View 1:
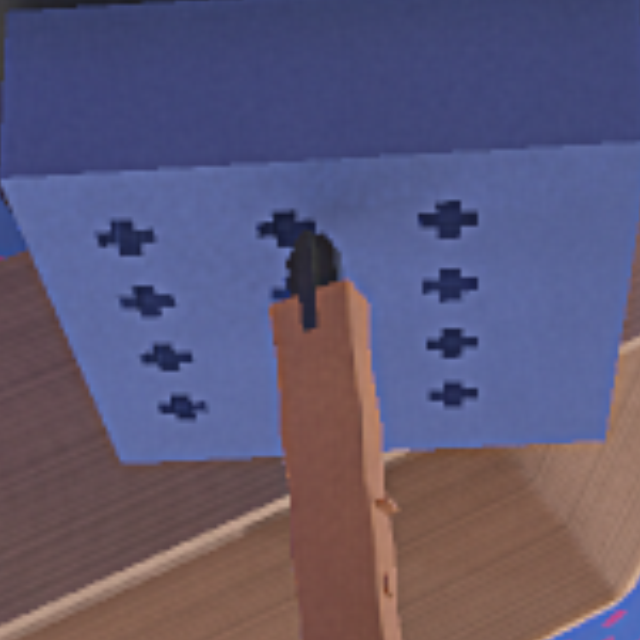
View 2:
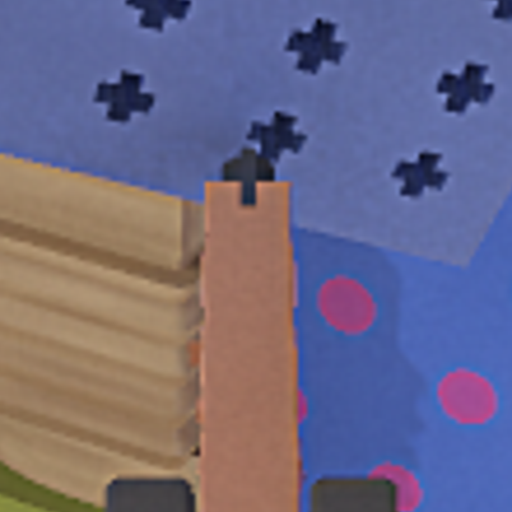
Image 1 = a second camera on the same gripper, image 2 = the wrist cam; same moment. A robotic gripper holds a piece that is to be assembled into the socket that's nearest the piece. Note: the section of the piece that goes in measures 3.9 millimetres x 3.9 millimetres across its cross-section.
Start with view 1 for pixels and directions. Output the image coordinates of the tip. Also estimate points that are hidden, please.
(311, 239)

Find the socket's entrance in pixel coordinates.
(286, 229)

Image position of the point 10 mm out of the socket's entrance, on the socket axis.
(286, 346)

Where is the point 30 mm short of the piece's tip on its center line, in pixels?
(349, 615)

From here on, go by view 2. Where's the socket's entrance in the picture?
(276, 137)

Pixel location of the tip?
(247, 160)

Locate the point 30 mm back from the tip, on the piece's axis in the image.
(249, 424)

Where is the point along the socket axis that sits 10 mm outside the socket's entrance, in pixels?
(287, 220)

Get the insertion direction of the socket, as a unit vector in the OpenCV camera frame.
[-0.07, -0.79, 0.61]

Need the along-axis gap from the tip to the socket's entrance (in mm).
2 mm

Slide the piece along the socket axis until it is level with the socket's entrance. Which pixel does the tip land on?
(246, 145)

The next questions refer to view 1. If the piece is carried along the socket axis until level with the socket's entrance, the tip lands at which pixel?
(311, 216)

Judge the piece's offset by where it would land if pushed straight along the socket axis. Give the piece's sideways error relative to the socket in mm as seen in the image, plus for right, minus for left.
+2 mm

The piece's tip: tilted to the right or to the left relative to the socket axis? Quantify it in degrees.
Left, 5°

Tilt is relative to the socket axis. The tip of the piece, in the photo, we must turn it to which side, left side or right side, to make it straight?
right

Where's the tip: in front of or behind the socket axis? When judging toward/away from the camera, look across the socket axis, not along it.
In front

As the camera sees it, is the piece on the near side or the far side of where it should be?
the near side

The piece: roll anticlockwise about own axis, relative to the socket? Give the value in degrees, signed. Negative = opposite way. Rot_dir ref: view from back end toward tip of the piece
20

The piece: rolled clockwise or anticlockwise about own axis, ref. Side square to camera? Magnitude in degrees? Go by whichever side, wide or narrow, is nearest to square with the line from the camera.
Hard to tell from this view: somewhere between 5° clockwise and 26° anticlockwise. I'd look again from closer, or from another side.

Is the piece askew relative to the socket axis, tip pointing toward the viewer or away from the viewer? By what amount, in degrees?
Toward, 1°

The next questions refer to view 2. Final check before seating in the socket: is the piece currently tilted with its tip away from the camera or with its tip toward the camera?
It is tilted with its tip 3° away from the camera.

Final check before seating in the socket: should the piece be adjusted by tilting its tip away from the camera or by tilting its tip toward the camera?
It should be adjusted by tilting its tip 3° toward the camera.
